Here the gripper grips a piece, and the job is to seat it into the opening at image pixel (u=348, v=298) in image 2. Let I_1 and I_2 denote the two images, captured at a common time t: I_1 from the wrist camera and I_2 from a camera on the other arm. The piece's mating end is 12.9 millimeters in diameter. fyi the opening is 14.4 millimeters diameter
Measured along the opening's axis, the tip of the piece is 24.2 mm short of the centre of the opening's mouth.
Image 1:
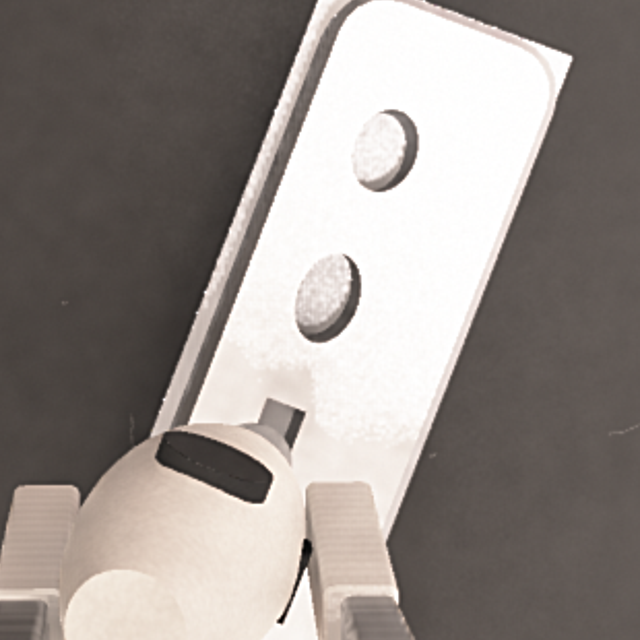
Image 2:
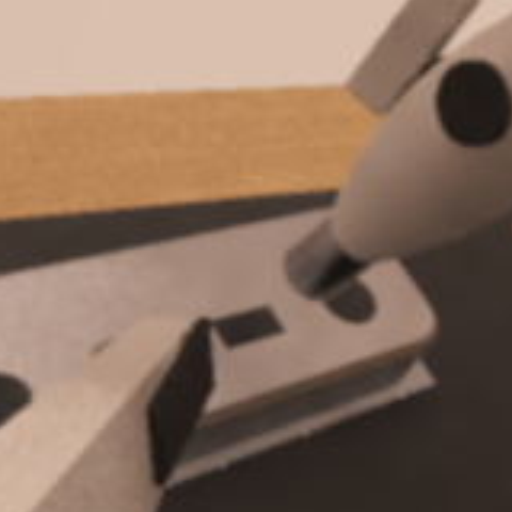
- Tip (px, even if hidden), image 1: [253, 461]
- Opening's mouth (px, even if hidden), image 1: [214, 590]
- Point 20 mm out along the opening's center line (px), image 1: [216, 624]
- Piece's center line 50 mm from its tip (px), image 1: [196, 537]
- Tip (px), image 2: [309, 273]
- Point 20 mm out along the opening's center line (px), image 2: [389, 243]
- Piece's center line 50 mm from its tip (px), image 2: [473, 139]
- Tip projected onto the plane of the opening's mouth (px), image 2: [259, 344]
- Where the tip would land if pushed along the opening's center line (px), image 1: [247, 435]

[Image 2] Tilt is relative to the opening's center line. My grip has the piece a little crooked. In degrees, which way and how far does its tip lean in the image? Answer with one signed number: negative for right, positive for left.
11°

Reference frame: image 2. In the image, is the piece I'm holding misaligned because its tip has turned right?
No

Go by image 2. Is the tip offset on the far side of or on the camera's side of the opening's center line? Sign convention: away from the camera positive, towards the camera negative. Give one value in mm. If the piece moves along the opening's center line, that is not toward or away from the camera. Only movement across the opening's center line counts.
-27.1

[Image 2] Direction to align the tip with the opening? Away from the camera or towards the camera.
Away

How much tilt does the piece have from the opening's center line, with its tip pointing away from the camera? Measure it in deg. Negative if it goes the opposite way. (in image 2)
1

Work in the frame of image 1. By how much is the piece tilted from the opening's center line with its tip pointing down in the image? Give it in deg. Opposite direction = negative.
-1

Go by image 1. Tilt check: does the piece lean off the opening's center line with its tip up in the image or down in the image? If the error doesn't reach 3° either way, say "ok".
ok
